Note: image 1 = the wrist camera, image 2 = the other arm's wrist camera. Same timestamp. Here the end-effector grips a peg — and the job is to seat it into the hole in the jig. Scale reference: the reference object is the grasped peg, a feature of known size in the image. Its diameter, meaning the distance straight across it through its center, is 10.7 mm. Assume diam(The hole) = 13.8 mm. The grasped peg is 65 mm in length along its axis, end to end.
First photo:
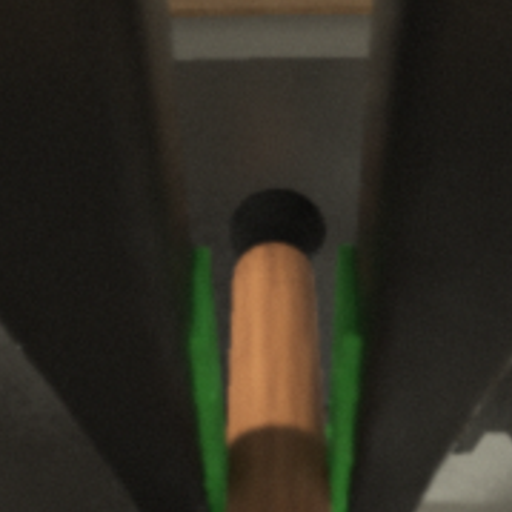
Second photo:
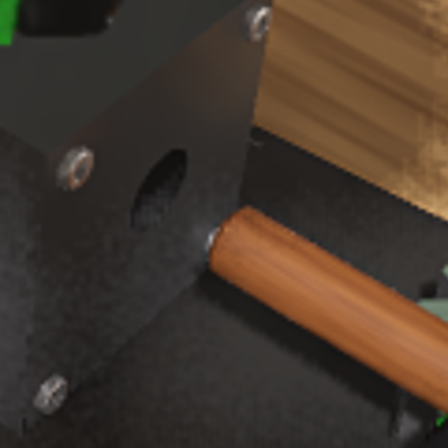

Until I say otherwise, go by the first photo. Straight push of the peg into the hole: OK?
Yes. It's lined up and straight, so slide it straight in.
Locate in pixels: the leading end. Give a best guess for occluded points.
[273, 275]
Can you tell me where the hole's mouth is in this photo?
[277, 232]
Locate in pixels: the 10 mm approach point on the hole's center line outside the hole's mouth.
[277, 264]
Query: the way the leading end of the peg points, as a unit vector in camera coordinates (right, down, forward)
[-0.06, -0.63, 0.78]
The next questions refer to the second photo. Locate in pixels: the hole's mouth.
[159, 190]
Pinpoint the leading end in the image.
[225, 235]
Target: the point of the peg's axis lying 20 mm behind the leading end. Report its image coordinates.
[345, 307]
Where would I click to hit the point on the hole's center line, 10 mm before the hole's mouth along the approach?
[215, 224]
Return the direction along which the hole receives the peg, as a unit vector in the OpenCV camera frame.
[-0.75, -0.43, 0.50]
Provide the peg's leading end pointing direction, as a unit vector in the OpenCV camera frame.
[-0.75, -0.43, 0.50]
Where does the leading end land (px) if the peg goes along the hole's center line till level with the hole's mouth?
[156, 194]
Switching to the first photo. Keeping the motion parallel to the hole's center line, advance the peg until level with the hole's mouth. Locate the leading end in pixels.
[273, 234]
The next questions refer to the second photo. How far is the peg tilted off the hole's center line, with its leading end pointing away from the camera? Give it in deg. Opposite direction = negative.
0.0
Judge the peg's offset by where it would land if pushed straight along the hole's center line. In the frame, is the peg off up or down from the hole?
down
